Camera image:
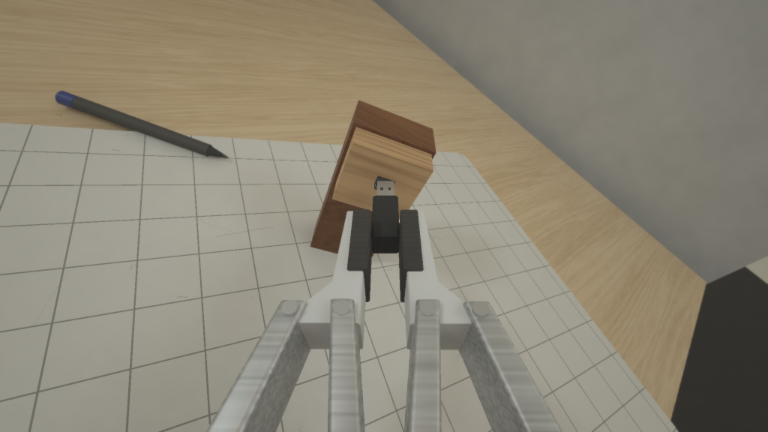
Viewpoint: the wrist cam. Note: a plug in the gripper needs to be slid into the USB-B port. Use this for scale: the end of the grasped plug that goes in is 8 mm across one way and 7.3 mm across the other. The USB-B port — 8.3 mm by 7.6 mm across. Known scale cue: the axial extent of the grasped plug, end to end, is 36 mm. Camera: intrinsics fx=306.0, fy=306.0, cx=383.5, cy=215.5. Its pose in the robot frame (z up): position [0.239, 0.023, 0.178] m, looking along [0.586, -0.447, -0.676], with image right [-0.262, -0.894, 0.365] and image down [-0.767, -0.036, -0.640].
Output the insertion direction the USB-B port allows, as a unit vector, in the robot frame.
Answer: [0.95, -0.32, 0.00]
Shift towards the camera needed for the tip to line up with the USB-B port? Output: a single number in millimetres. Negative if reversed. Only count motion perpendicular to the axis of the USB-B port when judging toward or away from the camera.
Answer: -3
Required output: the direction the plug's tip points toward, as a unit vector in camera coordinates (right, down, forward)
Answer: [0.01, -0.72, 0.70]
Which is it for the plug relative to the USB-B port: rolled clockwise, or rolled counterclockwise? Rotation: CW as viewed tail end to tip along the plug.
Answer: counterclockwise
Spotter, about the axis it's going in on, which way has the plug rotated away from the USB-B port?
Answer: Counterclockwise
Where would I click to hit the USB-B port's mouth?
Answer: (383, 185)
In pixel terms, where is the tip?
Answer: (385, 186)
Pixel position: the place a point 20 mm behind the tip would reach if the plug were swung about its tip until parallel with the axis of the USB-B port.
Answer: (383, 216)
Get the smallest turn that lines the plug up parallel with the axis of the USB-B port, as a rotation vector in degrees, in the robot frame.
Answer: [0, -1, -2]
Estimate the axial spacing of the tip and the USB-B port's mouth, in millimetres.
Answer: 5
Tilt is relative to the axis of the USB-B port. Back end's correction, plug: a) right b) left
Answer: b
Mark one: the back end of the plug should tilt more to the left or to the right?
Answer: left
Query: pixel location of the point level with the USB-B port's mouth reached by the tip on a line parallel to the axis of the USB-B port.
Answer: (385, 180)
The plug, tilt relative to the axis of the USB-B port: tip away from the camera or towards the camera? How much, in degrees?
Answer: 0 degrees
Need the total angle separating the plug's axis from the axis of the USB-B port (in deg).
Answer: 2
